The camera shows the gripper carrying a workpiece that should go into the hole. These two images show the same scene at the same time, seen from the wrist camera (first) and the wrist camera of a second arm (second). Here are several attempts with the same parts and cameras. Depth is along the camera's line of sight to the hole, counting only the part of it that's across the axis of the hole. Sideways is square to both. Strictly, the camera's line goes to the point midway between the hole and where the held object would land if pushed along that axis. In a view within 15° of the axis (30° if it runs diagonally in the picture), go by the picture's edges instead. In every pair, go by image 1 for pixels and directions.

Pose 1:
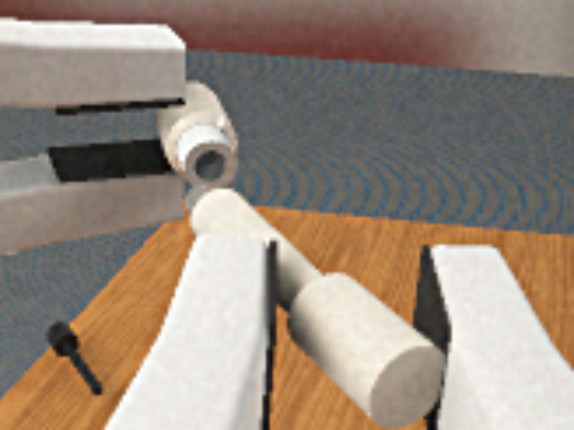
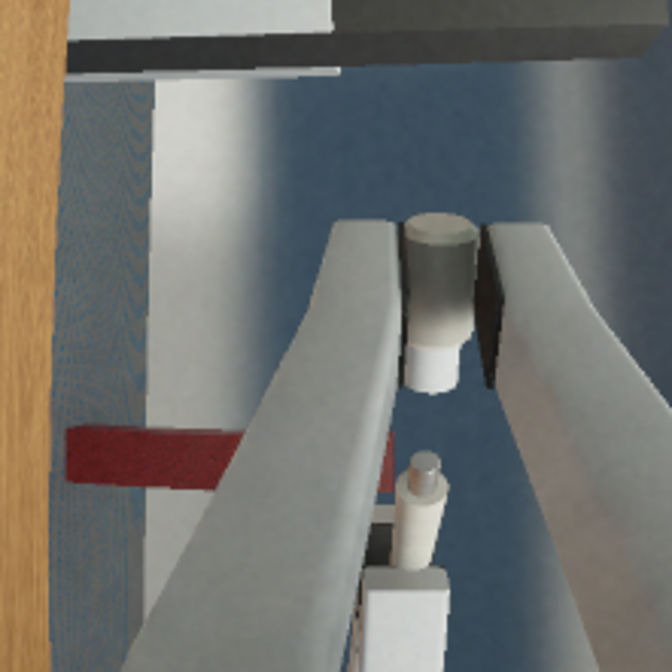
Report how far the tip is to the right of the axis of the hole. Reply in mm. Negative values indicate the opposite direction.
-3.2
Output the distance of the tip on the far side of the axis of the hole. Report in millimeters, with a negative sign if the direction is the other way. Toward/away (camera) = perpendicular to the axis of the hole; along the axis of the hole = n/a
-1.5
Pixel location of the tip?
(199, 199)
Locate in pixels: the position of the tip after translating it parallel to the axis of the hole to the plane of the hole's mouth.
(186, 166)

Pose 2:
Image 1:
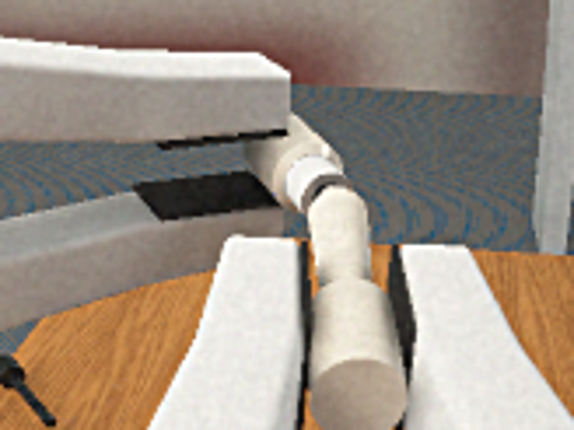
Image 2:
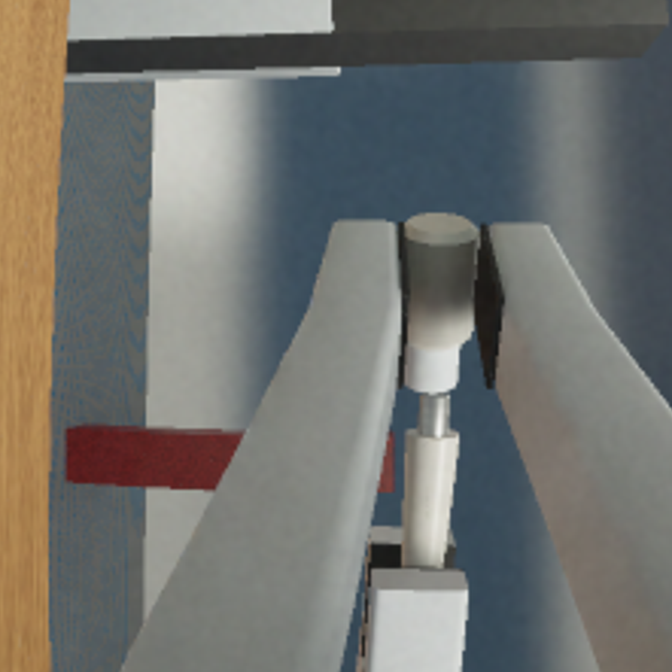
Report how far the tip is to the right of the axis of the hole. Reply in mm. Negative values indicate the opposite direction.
+0.8
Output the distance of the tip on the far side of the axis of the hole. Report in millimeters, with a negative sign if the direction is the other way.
-0.7
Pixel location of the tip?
(335, 198)
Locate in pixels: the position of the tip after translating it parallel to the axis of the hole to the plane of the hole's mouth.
(329, 192)
